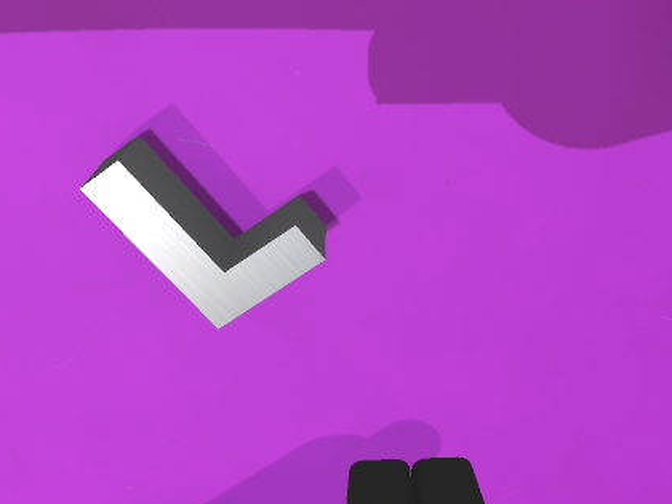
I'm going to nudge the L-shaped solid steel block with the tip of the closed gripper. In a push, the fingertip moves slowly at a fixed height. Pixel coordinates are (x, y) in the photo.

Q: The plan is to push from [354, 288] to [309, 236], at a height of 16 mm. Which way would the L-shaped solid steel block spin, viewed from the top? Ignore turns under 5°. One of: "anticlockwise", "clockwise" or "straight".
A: anticlockwise
